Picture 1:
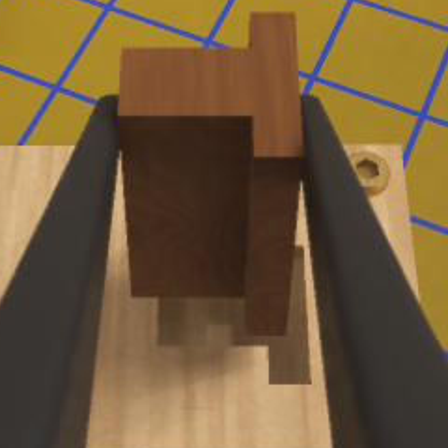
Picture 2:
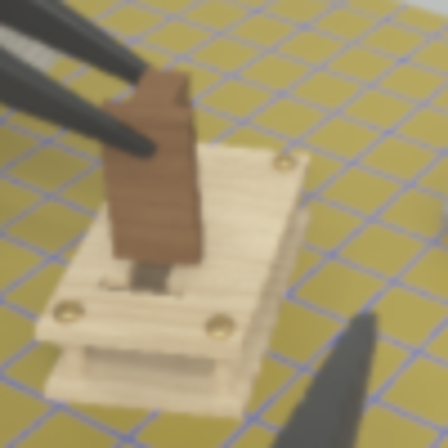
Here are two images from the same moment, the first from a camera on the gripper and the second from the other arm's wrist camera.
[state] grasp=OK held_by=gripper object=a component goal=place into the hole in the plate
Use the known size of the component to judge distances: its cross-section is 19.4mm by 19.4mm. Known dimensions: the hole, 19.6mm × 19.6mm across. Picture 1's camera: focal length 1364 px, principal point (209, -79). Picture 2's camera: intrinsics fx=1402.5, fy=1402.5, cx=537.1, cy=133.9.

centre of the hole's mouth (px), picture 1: (232, 312)
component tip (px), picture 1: (208, 265)
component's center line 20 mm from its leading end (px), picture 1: (208, 179)
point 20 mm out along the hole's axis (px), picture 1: (233, 232)
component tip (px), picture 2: (168, 237)
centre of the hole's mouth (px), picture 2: (152, 266)
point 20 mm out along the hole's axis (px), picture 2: (145, 195)
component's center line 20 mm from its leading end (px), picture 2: (162, 165)
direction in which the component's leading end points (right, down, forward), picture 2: [-0.07, 0.83, 0.55]
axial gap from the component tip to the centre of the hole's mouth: 6.5 mm
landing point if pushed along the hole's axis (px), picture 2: (170, 259)
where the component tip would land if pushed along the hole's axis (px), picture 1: (208, 290)

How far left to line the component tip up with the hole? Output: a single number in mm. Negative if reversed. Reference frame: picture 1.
-3.2

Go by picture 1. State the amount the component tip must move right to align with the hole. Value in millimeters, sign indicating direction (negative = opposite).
3.2

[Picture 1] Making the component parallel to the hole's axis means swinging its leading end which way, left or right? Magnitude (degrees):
0°

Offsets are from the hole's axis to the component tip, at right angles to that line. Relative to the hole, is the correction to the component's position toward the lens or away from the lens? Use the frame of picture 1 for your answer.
Toward the lens

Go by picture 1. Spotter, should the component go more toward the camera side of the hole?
Yes
